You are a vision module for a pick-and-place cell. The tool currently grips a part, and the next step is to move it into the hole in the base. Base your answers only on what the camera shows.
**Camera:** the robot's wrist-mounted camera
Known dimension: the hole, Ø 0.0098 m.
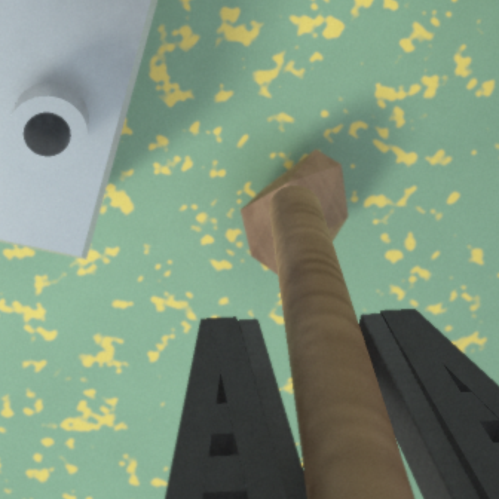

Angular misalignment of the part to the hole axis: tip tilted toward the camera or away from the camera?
away

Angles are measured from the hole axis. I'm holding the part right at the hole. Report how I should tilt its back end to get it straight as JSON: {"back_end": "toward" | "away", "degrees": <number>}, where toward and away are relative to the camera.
{"back_end": "away", "degrees": 6}

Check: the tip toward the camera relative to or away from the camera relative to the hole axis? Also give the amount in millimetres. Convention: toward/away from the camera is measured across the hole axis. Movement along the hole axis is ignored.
away, 8.0 mm

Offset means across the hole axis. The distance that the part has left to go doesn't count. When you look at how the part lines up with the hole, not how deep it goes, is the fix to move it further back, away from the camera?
No

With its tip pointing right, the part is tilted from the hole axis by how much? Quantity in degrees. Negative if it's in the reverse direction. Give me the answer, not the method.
10

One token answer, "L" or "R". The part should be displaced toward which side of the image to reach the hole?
L

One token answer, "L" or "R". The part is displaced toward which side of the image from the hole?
R
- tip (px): (294, 208)
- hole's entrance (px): (47, 134)
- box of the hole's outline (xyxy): [23, 112, 70, 156]
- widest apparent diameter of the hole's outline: 48 px
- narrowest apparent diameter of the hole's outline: 44 px
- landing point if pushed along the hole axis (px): (251, 134)
